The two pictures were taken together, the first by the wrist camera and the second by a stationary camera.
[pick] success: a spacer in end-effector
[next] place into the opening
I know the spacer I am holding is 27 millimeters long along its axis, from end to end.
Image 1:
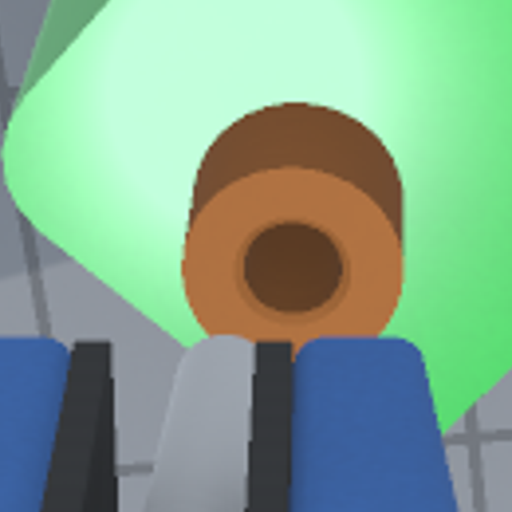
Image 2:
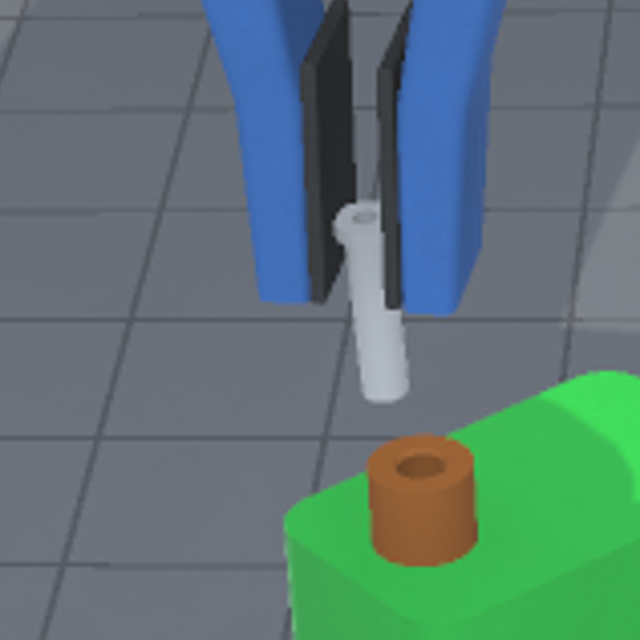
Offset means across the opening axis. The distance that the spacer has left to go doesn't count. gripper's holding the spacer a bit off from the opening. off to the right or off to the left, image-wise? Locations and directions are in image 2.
to the left

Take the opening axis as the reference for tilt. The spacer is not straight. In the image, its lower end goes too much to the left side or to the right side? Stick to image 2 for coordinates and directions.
right

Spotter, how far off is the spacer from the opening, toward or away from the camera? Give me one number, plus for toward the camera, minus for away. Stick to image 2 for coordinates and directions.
+0.9 mm
